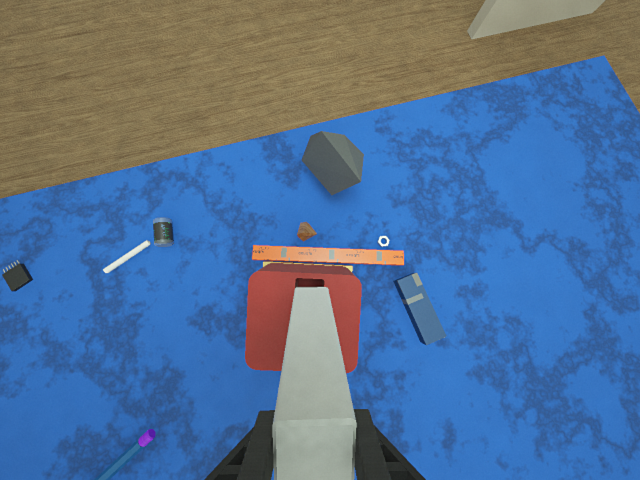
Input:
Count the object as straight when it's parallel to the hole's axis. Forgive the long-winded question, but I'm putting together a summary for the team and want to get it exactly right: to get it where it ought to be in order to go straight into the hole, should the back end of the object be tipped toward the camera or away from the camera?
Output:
Toward
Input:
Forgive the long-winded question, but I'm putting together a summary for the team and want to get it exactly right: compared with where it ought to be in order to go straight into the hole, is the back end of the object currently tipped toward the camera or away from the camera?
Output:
Away
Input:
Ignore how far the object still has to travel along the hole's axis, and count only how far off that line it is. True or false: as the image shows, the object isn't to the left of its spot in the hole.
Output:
True
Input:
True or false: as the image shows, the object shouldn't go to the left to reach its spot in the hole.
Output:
False
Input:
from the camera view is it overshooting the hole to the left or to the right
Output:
to the right
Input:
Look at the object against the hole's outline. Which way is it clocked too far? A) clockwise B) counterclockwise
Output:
B
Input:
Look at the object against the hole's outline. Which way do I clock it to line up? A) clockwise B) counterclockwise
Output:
A
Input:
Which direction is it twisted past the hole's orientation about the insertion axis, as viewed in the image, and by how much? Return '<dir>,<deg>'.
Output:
counterclockwise,3
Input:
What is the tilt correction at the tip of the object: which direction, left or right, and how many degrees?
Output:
Right, 2°
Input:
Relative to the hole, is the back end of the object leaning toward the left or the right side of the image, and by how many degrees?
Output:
Toward the right side, 2 degrees
